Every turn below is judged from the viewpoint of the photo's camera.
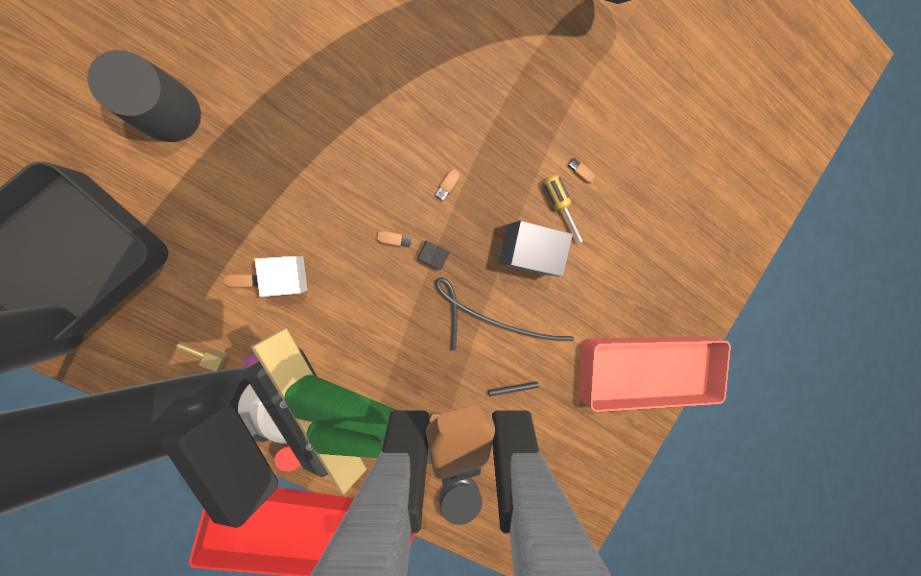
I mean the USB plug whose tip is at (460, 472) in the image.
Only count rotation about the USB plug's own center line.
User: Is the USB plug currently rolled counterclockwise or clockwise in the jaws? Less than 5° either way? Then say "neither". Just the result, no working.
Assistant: counterclockwise
